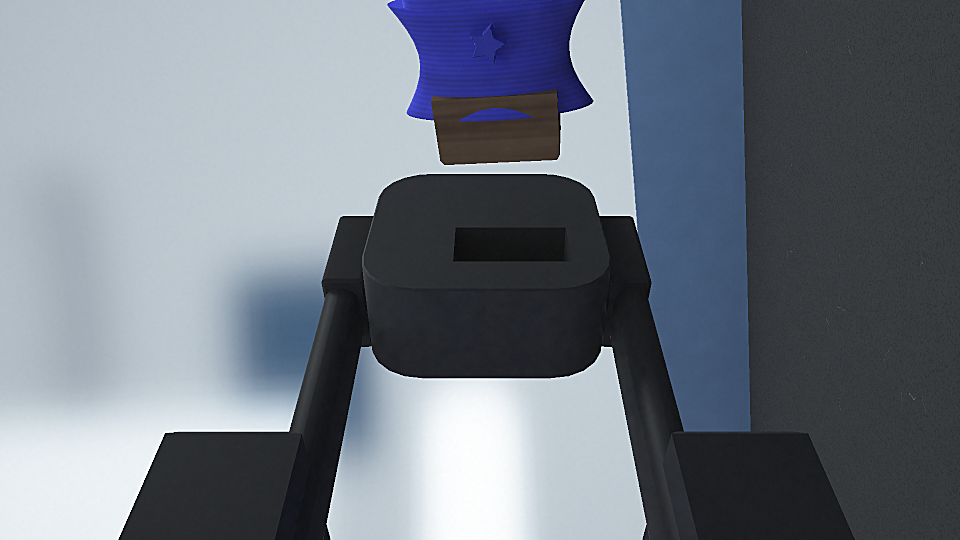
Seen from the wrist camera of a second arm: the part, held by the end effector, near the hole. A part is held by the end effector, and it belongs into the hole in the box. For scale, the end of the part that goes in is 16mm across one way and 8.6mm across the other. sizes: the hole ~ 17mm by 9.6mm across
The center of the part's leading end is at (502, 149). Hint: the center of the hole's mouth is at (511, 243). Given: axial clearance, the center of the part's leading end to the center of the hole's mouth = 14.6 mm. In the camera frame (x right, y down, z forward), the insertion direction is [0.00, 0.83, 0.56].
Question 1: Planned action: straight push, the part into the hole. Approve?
No. Tilt the part's tail end 6° right, pivoting on its tip. Turn it 6° counterclockwise, as seen from its tail end. Move the part 1.6 mm right and 1.2 mm toward the camera. Then guide it straight in.
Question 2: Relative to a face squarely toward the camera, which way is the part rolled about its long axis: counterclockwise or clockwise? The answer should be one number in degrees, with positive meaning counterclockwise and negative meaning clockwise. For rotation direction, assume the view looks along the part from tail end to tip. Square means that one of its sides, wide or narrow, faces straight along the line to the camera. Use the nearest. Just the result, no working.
-7
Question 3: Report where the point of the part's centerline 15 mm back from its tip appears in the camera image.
(491, 40)
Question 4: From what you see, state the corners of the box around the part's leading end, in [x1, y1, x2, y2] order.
[444, 133, 558, 165]
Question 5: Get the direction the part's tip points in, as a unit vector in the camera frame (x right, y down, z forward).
[0.10, 0.81, 0.58]
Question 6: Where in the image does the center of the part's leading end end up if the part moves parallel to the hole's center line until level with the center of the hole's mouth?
(501, 239)
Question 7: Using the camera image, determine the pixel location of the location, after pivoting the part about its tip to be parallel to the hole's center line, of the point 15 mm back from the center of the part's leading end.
(504, 38)
